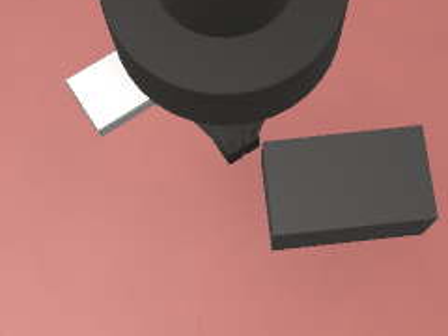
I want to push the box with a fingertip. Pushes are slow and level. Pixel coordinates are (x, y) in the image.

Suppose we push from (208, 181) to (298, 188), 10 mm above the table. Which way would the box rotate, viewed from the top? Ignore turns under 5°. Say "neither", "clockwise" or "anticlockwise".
neither
